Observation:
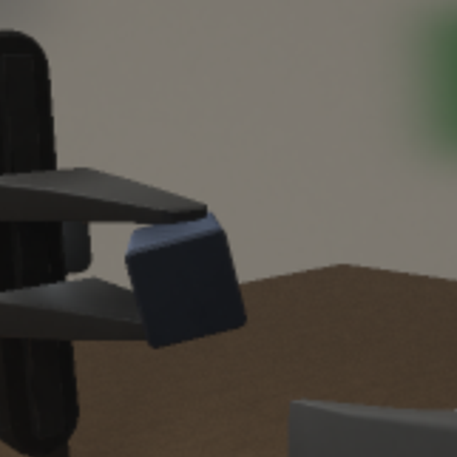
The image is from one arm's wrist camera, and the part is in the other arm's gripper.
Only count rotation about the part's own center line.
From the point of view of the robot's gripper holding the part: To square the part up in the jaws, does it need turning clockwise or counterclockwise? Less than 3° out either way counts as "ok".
counterclockwise

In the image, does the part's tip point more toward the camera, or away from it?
toward
